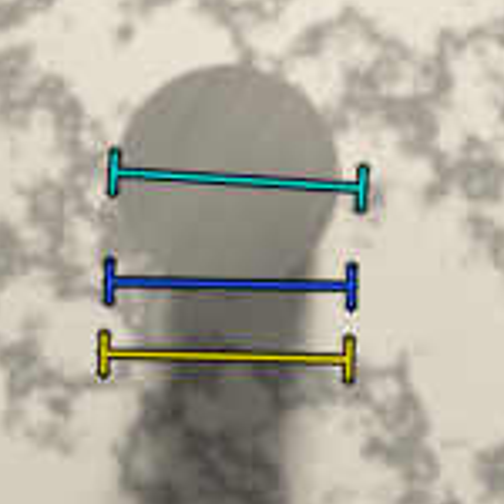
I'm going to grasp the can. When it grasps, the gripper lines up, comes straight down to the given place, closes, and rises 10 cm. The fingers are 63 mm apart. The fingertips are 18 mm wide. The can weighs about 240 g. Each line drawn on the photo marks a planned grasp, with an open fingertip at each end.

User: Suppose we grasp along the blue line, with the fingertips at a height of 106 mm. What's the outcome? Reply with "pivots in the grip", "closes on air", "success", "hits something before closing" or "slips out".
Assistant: slips out
